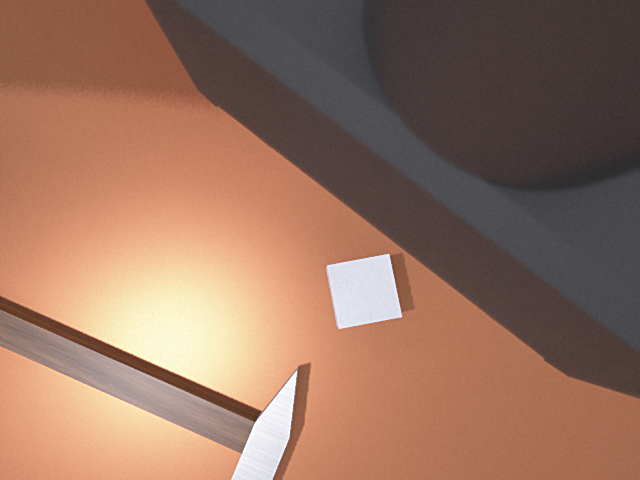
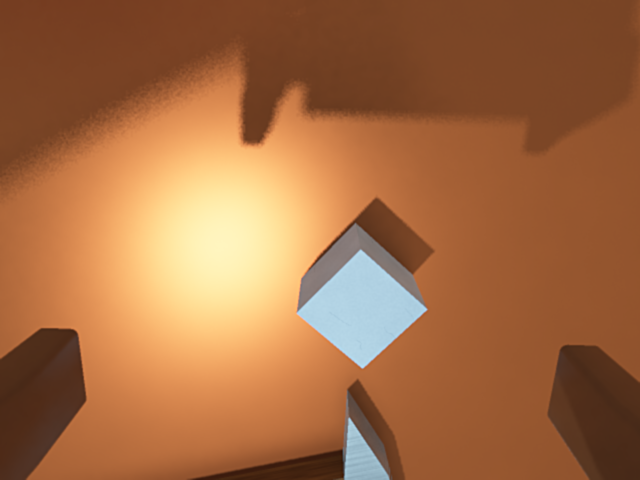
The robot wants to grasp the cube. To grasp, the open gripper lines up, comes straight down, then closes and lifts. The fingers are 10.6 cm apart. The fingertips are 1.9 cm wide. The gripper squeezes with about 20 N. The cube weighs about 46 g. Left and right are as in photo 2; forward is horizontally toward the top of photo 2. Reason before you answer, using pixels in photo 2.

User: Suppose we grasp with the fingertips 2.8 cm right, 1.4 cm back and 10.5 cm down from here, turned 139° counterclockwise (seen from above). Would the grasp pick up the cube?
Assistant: Open fingertips: [294, 184] and [471, 341]
Their height above the table: 1.9 cm
Way in: clear.
The fingers overlap it by 1.8 cm from their tips.
Width at the pads: 3.6 cm
Once gripped, the pads press on it head-on.
Weight: about 46 g
Center of mass: [358, 292], 1.6 cm horizontally from the middle of where it's gripped
The pads can hold that.
Answer: Yes.
